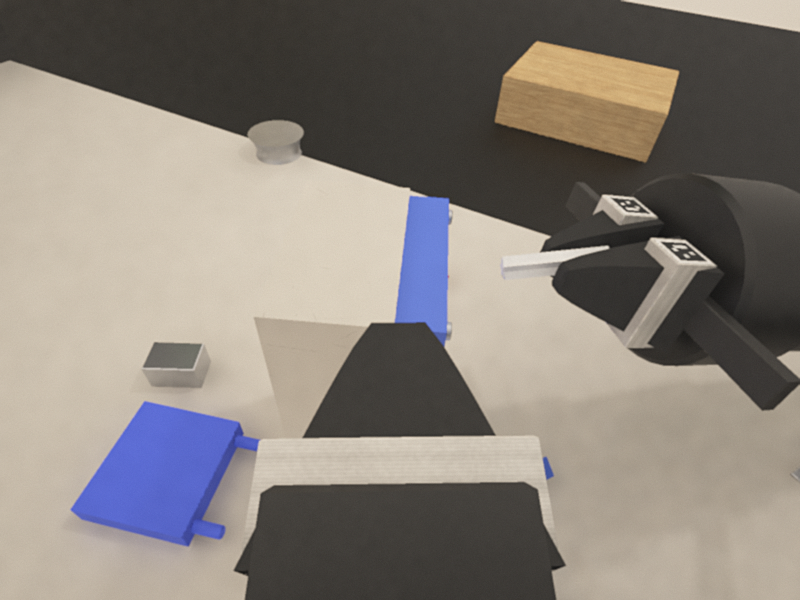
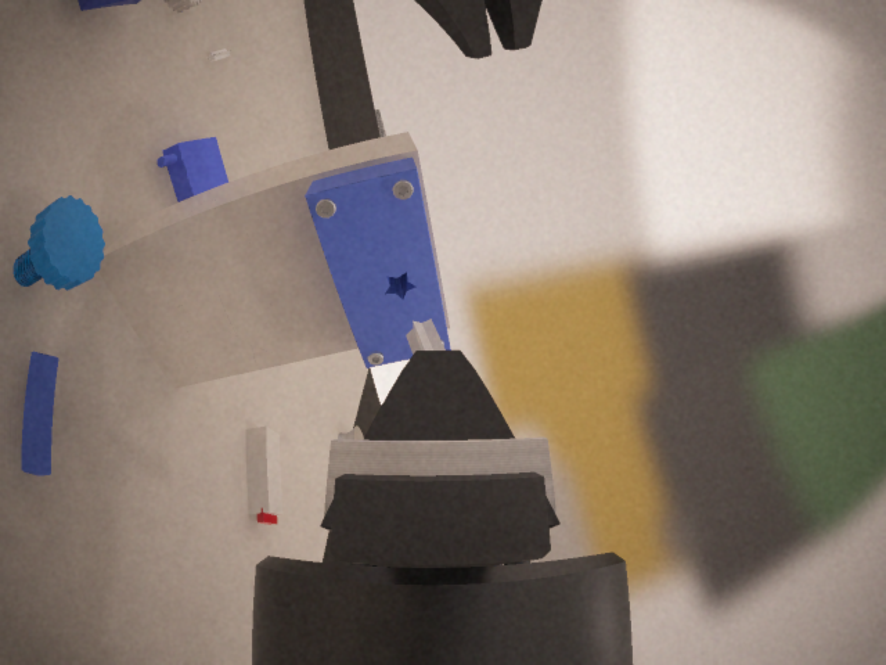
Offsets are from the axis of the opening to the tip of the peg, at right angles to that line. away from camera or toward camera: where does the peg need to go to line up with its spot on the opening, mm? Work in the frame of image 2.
toward camera, 3 mm
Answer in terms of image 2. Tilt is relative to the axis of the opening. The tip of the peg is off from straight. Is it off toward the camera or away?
toward
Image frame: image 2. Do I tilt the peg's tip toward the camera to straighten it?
No.
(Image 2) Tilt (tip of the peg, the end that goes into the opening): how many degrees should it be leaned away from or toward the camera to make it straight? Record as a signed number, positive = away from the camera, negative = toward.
6°
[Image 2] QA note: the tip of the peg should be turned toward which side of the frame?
Right
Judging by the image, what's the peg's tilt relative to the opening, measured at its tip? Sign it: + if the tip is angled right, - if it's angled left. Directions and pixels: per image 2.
-9°
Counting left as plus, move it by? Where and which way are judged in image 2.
5 mm
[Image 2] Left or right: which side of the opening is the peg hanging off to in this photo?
right
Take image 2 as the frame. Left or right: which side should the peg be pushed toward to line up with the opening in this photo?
left
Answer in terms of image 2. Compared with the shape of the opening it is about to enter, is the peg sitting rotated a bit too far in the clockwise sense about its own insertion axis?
Yes
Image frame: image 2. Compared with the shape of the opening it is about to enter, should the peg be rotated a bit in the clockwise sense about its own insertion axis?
No
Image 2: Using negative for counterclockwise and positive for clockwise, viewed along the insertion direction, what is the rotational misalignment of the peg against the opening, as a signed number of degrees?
+16°
